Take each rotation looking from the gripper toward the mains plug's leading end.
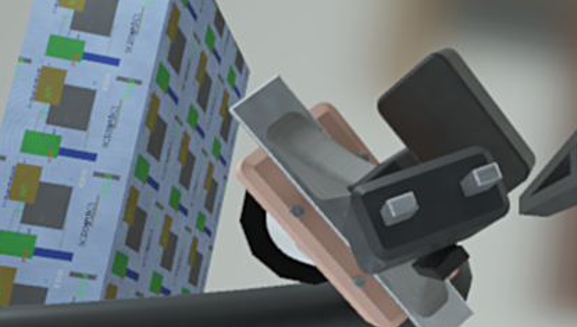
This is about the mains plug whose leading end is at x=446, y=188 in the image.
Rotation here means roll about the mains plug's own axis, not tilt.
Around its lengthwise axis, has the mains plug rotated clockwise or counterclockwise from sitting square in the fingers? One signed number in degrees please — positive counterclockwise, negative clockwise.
+19
